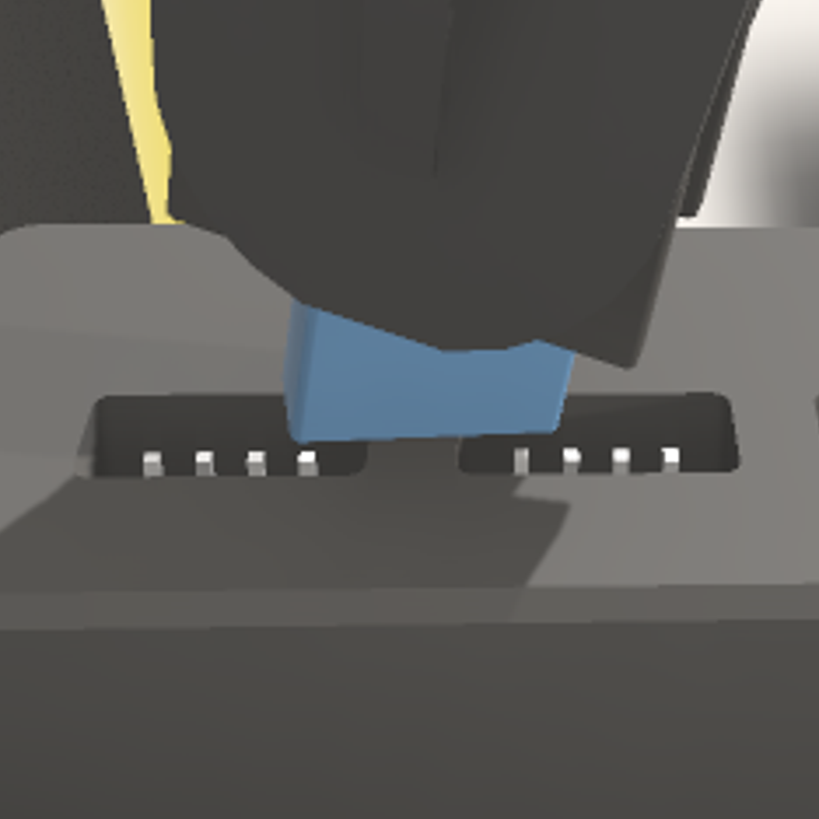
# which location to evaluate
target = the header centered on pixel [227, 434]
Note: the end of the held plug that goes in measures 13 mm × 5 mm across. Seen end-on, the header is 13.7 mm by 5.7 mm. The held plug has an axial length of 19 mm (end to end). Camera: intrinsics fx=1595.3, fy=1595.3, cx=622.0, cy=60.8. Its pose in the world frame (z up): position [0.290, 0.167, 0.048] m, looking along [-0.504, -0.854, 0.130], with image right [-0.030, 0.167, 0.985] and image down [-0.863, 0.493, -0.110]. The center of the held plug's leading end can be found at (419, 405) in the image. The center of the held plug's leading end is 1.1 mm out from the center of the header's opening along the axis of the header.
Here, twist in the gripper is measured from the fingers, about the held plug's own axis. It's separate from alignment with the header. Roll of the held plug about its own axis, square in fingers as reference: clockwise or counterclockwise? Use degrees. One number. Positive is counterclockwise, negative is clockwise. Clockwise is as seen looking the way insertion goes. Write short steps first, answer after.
Across its leading end, its midline runs from (285, 410) to (547, 401)
Square in the fingers, that would run from (297, 363) to (544, 448)
So it's rolled about 30° counterclockwise
So: 30
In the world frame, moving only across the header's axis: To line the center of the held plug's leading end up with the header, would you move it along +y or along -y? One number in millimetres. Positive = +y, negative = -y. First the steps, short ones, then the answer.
Move right ≈ -9.3 mm, along [-0.08, -0.03, 1.00]
Move farther from the camera ≈ 0.6 mm, along [0.00, -1.00, -0.03]
y: -9.3 × -0.03 + 0.6 × -1.0 = -0.3 mm
So: -0.3
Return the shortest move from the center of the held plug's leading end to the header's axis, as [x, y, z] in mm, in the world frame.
[0.7, -0.3, -9.3]
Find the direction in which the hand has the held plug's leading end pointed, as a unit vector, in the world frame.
[-0.97, -0.01, -0.23]
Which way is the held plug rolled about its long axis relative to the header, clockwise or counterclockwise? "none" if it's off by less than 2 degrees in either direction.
counterclockwise
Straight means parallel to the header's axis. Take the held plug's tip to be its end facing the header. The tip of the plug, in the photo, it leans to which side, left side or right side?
left
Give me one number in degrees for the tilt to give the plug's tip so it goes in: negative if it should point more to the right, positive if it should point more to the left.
-9°
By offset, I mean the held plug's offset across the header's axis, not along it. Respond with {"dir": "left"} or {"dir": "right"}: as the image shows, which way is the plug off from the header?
{"dir": "right"}
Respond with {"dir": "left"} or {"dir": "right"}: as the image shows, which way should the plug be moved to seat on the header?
{"dir": "left"}
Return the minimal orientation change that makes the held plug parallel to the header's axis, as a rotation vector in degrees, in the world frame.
[0, 9, -1]
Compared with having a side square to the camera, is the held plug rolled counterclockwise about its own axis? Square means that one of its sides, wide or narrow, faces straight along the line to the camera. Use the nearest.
yes
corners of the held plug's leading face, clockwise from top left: (280, 374), (536, 367), (558, 436), (290, 447)
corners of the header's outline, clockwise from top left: (96, 394), (374, 393), (364, 475), (68, 477)
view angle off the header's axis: 48 degrees
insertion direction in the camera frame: [-0.05, 0.87, 0.49]
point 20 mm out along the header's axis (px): (191, 77)
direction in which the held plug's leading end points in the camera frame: [-0.20, 0.86, 0.47]
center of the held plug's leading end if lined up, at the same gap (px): (225, 416)
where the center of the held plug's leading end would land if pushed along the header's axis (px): (420, 423)
